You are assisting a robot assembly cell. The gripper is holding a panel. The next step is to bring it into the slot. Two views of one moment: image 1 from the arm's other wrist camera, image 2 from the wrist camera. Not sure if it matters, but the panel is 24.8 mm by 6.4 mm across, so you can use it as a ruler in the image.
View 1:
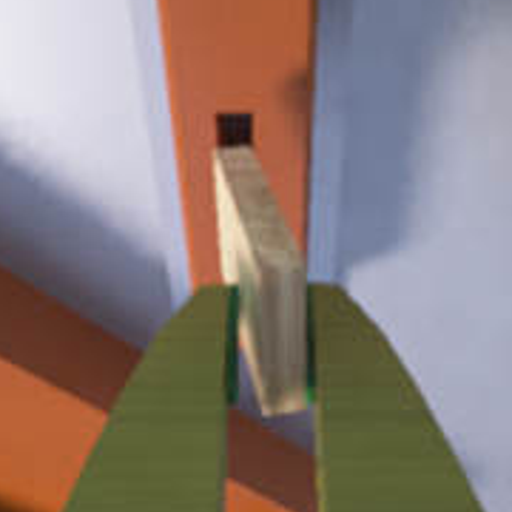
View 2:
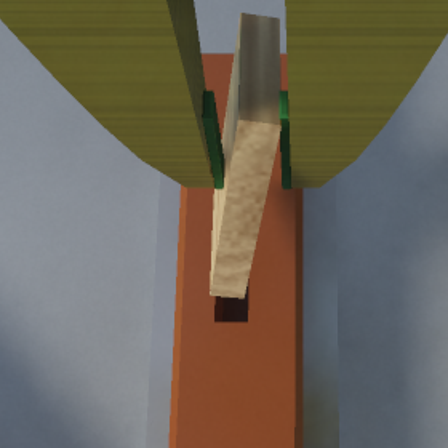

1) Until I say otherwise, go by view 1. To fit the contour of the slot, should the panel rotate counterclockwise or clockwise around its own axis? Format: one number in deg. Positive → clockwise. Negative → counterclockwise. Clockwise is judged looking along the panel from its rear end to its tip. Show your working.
Across its tip, its midline runs from (218,214) to (253,210)
Matched to the slot, that would run from (218,214) to (253,210)
So it's rolled about 0°
=> 0
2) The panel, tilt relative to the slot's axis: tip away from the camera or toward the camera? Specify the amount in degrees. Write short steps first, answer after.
Tip at (235,212)
30 mm back along its center line: (266,296)
If it were straight, that would be at (231,334)
The difference has a component of 32.8 px toward the camera
At about 4.4 px/mm, that's 32.8 / 4.4 = 7.5 mm
Its rear end leans asin(7.5 / 30) = 14° that way, so its tip points away from the camera
=> 14° away
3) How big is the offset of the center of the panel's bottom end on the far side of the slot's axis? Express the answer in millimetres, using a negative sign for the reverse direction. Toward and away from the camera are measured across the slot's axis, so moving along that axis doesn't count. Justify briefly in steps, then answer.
View 1: tip at (235,212), slot at (236,170)
View 2: tip at (228,246), slot at (232,265)
Let g be the gap along the axis, d the offset away from view 1's camera, and s the offset to the right in view 1
s ≈ 0.1 mm
In view 1 it looks 7.5 mm out along the axis: 0.59 g + 0.8 d = 7.5
In view 2 it looks 3.8 mm out along the axis: 0.43 g - 0.88 d - 0.23 s = 3.8
Solving: g = 11.2 mm, d = 1.1 mm
=> +1.1
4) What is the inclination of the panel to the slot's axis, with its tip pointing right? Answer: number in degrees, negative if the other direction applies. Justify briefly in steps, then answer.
Tip at (235,212)
30 mm back along its center line: (266,296)
If it were straight, that would be at (231,334)
The difference has a component of 32.6 px right
At about 6.46 px/mm, that's 32.6 / 6.46 = 5.0 mm
Its rear end leans asin(5.0 / 30) = 10° that way, so its tip points left
=> -10
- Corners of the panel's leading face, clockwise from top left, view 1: (213,149), (249,145), (255,268), (223,272)
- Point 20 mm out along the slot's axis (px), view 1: (234,239)
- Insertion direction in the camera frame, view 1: [-0.02, -0.75, 0.66]
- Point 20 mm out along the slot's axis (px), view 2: (224,219)
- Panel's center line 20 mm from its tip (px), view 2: (241,172)
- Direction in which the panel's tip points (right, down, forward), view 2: [-0.18, 0.51, 0.84]
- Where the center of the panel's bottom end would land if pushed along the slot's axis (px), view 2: (232,270)
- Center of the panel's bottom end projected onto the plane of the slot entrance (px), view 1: (237,174)
